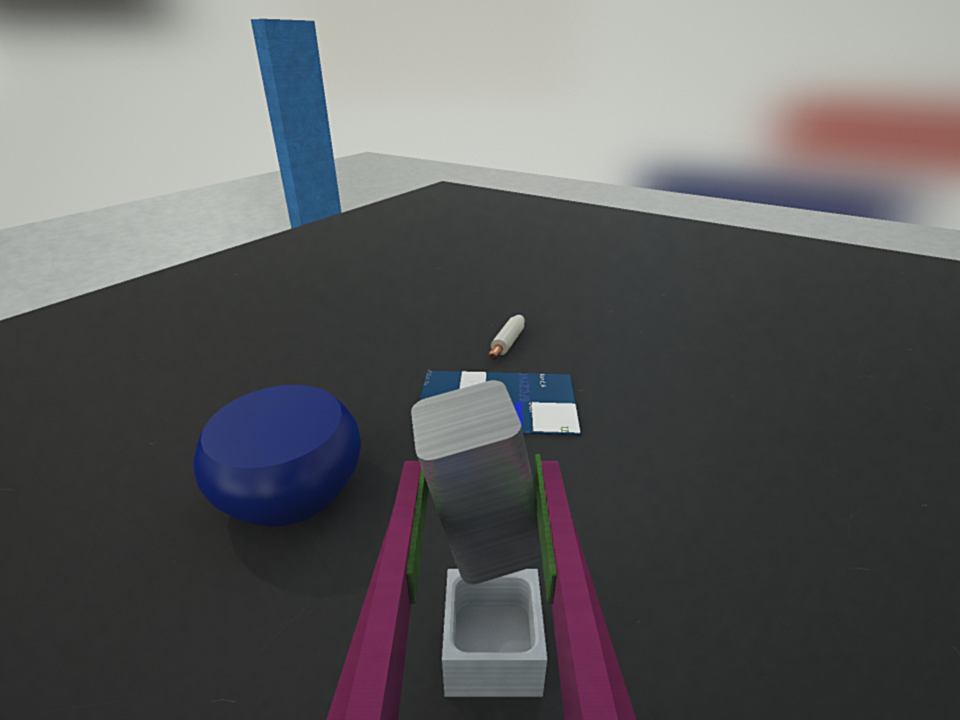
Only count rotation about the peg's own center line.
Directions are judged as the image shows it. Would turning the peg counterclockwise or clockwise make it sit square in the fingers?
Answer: clockwise

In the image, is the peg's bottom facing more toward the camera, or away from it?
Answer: away
